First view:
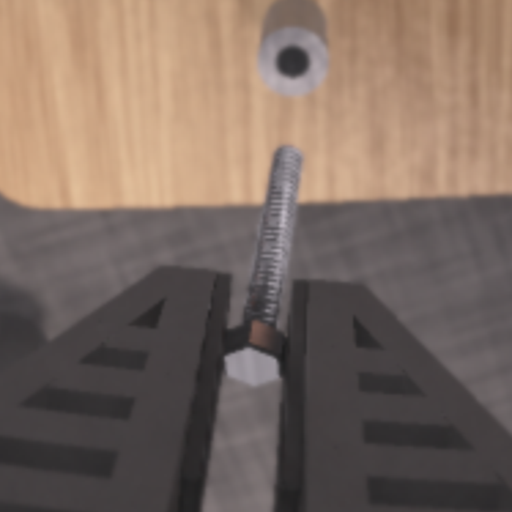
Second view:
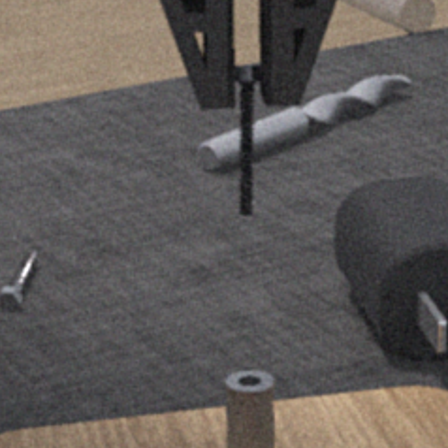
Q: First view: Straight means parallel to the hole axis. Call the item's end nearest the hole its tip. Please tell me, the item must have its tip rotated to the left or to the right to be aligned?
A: To the left.
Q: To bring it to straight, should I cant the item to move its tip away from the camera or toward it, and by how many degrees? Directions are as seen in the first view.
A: Tip away from the camera, 21.4°
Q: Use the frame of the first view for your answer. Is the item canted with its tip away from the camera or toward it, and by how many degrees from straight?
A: Tip toward the camera, 21.4°
